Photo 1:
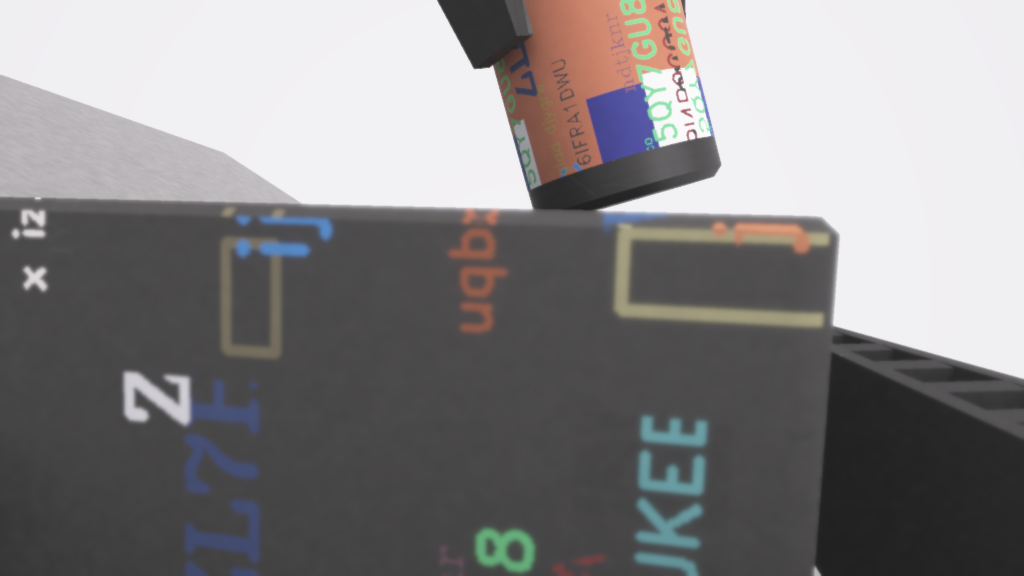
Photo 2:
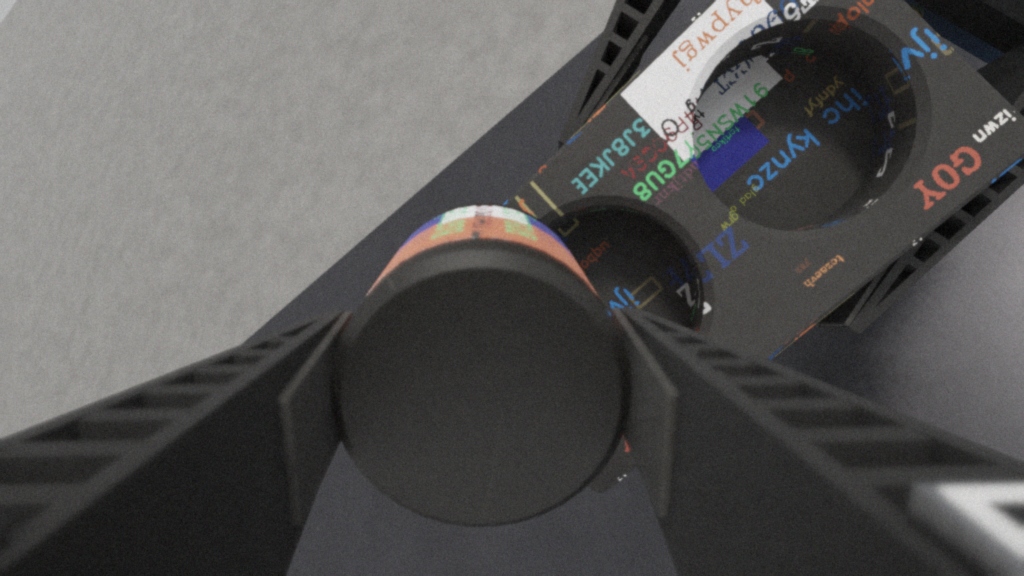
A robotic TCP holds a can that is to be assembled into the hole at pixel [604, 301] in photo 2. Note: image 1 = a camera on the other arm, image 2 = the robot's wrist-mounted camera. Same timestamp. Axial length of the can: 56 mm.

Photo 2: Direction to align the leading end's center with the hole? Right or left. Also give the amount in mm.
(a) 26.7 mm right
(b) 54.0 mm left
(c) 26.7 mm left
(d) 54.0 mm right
a
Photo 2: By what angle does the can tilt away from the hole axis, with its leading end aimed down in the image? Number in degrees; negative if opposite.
-10.3
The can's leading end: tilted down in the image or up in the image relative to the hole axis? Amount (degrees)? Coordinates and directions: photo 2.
Up, 10.3°
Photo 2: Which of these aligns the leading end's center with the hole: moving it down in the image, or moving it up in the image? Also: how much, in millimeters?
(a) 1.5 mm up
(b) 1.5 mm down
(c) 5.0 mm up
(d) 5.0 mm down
b
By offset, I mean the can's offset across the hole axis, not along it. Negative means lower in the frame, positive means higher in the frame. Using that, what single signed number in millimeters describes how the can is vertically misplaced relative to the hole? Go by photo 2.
+1.5 mm
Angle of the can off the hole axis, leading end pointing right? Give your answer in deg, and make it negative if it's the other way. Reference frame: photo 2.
-14.1
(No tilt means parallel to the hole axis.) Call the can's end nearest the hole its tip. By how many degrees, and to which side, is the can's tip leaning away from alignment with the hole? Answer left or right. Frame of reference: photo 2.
14.1 degrees, left
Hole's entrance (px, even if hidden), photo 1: (532, 229)
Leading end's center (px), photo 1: (627, 201)
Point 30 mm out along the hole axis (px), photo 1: (537, 83)
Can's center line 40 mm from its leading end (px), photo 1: (582, 30)
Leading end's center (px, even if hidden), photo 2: (484, 295)
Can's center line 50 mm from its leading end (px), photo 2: (482, 386)
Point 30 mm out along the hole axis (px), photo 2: (593, 318)
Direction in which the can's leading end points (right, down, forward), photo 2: [-0.04, -0.26, 0.96]
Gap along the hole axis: 7.6 mm
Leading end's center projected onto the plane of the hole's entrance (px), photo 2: (492, 292)
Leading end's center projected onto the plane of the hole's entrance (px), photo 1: (626, 234)
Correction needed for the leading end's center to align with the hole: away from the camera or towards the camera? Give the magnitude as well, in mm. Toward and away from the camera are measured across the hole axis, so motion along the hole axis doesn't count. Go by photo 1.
Towards, 16.9 mm
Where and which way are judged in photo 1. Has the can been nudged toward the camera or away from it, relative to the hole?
Away from it
